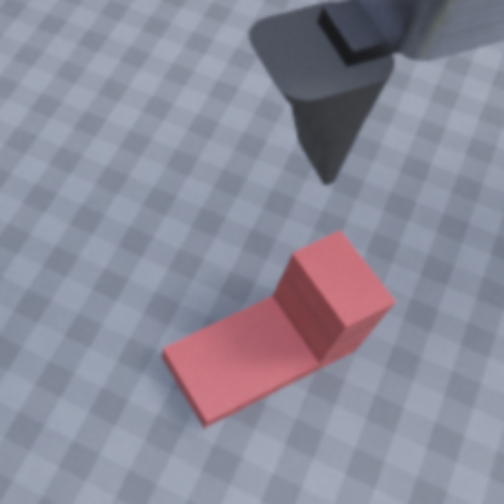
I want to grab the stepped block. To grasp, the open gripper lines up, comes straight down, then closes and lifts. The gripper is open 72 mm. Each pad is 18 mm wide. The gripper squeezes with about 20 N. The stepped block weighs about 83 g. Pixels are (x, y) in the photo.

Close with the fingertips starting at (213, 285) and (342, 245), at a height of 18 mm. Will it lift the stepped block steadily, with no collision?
No
